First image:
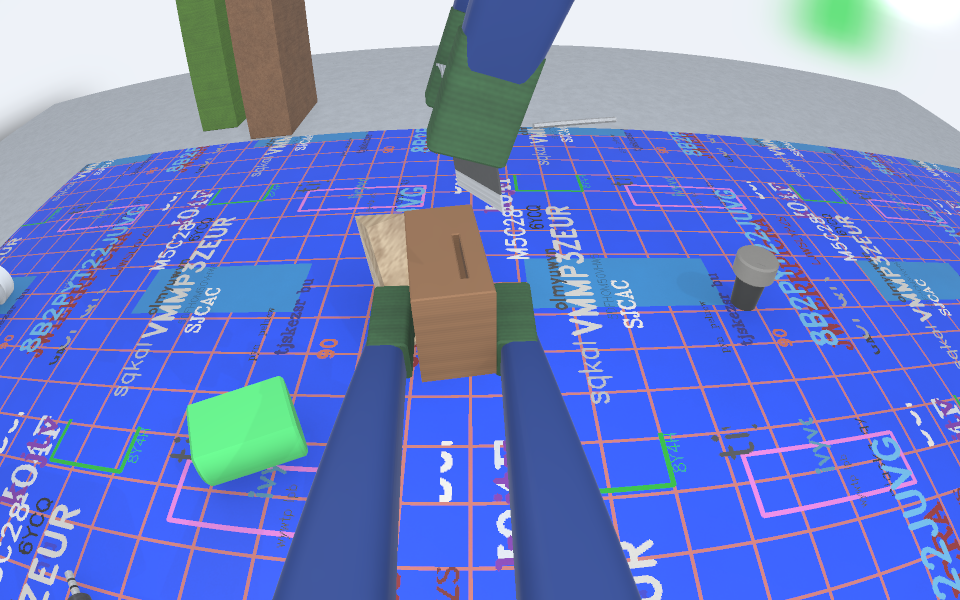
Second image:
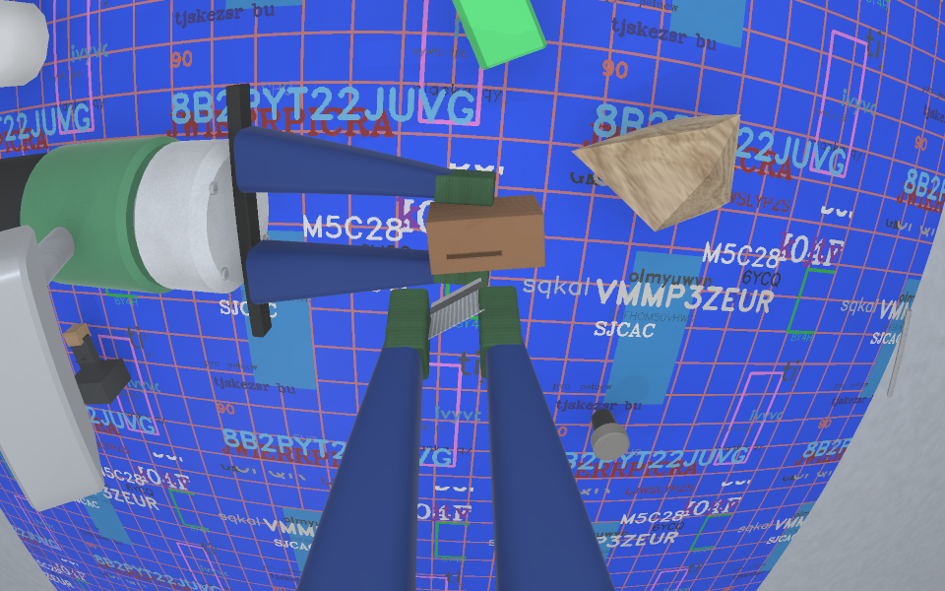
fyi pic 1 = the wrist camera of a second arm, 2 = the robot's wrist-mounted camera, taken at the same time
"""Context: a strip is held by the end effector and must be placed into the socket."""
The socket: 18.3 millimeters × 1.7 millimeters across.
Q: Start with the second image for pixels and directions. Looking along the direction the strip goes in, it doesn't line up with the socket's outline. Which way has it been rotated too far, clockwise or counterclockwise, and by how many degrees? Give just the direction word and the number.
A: counterclockwise 24.6

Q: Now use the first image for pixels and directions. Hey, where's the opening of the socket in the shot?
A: (459, 254)

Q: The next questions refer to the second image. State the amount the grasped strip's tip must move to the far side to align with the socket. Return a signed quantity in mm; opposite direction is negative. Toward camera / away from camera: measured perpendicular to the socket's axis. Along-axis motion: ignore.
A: -4.7

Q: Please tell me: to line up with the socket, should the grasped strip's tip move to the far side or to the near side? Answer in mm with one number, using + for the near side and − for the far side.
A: 4.7

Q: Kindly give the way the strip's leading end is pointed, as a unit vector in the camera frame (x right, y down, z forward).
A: [-0.02, -0.32, 0.95]

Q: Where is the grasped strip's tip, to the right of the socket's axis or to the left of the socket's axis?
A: Left

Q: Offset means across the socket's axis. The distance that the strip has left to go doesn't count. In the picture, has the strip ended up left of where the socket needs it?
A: Yes

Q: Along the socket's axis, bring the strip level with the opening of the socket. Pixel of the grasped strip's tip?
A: (457, 268)

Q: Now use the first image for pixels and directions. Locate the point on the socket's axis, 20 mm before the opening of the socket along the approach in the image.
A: (456, 178)

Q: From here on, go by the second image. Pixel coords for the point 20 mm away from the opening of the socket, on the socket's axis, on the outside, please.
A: (475, 279)

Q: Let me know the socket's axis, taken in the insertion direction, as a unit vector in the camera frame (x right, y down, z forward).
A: [-0.01, -0.43, 0.90]

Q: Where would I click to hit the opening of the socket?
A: (474, 255)

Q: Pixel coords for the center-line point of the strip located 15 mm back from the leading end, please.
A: (455, 307)

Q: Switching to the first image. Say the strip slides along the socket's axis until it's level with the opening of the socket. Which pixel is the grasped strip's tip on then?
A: (481, 267)

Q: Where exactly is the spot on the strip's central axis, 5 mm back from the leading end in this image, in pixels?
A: (476, 176)

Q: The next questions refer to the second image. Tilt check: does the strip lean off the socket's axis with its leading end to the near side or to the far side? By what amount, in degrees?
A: 6.9° to the far side

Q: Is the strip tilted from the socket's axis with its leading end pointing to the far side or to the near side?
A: Far side

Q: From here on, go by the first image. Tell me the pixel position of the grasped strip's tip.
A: (479, 197)

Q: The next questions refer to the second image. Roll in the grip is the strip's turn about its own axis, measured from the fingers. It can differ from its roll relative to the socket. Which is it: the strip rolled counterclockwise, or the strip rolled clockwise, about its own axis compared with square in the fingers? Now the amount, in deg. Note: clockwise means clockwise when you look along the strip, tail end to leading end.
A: 27.5° counterclockwise

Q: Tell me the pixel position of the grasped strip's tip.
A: (456, 291)

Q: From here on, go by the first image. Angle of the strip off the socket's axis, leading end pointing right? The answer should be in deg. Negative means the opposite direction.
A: 6.9
